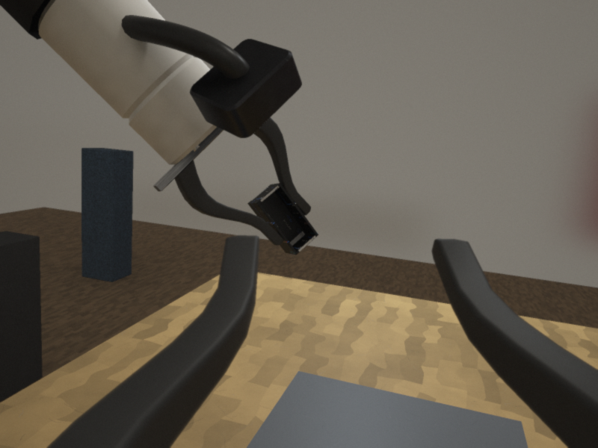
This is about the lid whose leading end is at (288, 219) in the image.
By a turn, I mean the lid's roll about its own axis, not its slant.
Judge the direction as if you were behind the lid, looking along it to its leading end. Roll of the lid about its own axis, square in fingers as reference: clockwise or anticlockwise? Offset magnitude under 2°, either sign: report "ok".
Anticlockwise
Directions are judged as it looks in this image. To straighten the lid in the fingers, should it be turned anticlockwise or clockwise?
Anticlockwise
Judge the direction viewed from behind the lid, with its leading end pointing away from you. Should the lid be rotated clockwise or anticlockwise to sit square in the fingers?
Clockwise
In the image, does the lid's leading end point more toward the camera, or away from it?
Toward
